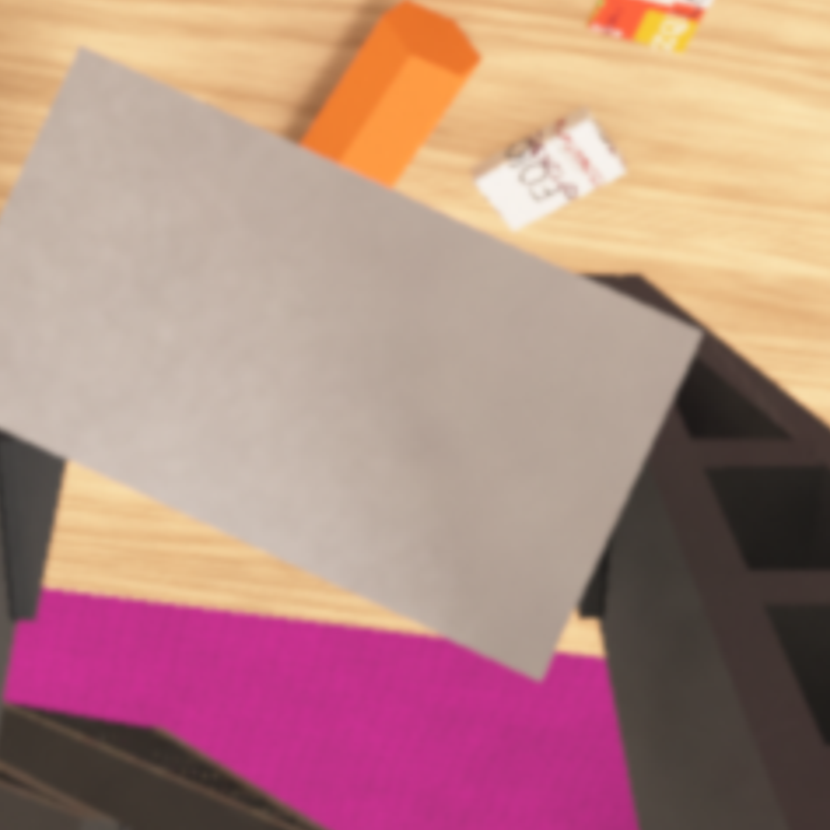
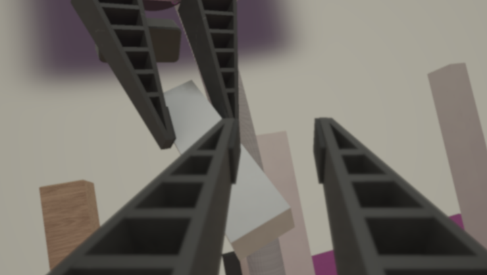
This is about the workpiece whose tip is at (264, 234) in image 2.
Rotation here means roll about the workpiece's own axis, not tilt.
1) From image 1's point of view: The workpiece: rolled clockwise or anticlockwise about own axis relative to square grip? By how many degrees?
Clockwise, 25 degrees

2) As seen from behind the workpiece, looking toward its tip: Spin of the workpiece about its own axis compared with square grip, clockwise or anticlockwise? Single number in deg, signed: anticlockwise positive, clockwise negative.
-25

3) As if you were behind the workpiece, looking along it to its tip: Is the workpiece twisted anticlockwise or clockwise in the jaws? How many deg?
Clockwise, 25 degrees

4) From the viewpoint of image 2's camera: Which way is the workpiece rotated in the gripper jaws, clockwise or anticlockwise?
Anticlockwise
